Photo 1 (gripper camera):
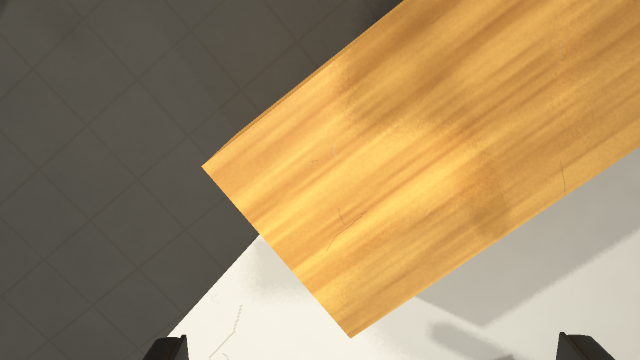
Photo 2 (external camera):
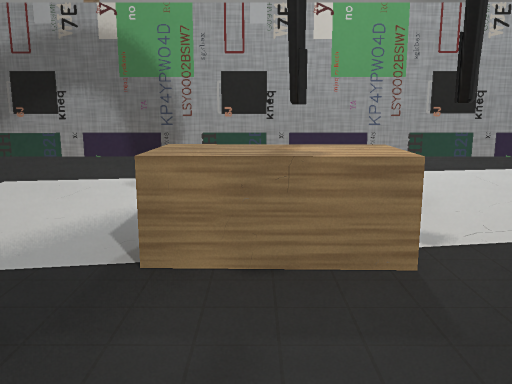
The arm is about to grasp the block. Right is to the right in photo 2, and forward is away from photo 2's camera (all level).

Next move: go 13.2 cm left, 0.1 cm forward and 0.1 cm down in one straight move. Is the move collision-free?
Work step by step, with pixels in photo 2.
Path of the gripper's tip: (371, 103) to (116, 105)
Height above the table: 7.0 cm to 6.9 cm
Nothing is in the way.
Answer: Yes.
